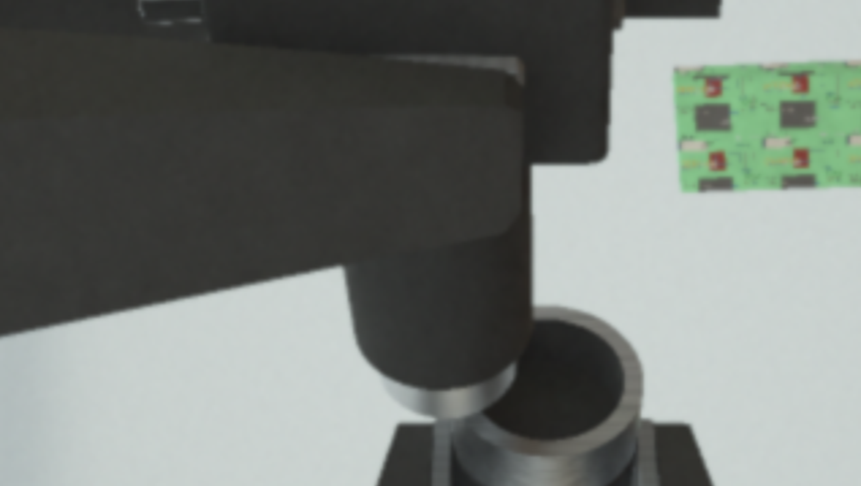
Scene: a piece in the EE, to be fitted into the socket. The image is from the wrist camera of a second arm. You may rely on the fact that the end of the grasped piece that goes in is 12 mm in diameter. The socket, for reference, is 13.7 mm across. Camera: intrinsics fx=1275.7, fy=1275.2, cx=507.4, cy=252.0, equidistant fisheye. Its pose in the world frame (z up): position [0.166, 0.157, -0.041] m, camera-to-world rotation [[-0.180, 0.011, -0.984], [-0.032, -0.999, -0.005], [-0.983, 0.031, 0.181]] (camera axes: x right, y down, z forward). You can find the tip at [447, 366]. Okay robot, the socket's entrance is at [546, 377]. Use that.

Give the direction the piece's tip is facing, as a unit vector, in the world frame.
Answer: [-0.70, -0.71, 0.13]

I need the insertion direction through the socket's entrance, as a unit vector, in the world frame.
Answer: [-0.69, -0.71, 0.15]

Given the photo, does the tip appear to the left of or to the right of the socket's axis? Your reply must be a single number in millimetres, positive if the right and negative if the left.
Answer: -8.6

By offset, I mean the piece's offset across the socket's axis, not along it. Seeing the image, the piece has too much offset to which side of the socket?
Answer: The left

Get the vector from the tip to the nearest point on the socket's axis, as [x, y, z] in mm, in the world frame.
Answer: [-1.3, -0.6, -8.5]

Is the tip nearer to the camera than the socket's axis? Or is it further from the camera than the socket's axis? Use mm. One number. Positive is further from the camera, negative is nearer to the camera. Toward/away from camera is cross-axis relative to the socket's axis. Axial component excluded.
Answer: +0.5

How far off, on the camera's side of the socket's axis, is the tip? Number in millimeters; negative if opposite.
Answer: -0.5

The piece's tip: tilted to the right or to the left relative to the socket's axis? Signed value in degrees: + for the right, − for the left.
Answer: +1.4

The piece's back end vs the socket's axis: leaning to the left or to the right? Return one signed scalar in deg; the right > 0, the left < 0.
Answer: -1.4

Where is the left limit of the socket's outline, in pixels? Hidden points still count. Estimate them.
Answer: [467, 377]

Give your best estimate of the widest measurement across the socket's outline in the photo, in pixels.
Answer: 157 px

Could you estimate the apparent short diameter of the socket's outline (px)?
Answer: 121 px

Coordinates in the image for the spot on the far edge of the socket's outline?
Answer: [544, 318]

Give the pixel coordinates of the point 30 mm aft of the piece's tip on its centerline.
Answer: [423, 92]

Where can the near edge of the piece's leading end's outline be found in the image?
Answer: [446, 418]

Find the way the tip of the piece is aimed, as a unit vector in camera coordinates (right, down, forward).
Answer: [0.02, 0.70, 0.71]

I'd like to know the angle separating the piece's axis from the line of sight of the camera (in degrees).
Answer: 39.8°

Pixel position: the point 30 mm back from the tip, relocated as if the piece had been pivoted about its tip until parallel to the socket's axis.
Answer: [434, 92]

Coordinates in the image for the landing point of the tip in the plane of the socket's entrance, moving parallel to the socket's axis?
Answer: [447, 373]
